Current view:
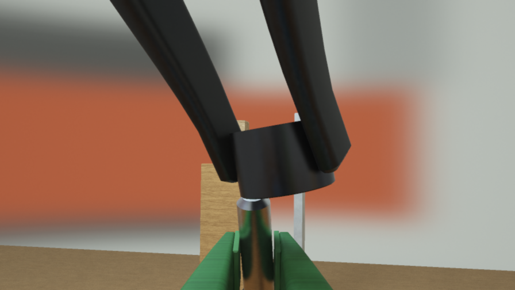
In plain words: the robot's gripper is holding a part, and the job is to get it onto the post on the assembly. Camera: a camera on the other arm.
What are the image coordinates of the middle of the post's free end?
[252, 196]
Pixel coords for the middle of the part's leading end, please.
[287, 188]
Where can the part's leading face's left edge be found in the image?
[240, 196]
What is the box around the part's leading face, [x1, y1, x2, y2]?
[240, 178, 335, 199]
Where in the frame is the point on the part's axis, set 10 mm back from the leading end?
[281, 153]
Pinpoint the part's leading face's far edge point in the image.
[287, 182]
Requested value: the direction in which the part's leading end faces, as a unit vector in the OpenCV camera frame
[0.18, 0.98, 0.02]
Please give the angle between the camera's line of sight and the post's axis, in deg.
62.1
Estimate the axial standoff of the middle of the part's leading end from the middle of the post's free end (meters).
0.0071
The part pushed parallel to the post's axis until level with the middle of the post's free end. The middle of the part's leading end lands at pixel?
[288, 210]
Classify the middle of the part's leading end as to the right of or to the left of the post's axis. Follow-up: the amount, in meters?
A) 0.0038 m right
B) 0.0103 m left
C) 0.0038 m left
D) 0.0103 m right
D
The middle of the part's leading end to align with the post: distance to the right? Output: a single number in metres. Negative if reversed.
-0.0103
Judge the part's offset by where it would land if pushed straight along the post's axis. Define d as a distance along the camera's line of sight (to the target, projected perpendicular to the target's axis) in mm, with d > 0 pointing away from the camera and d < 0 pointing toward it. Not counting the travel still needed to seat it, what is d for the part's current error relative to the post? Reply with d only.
-9.9
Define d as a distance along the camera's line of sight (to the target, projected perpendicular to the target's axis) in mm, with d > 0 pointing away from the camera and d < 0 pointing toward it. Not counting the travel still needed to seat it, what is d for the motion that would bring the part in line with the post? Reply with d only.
9.9
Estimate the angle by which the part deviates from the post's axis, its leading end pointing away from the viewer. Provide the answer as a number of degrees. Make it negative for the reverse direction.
-19.7
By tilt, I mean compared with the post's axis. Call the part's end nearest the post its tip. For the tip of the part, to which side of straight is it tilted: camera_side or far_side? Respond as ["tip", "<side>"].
["tip", "camera_side"]
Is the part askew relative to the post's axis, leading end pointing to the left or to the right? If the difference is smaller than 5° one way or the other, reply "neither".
right
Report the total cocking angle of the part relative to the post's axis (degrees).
20.8
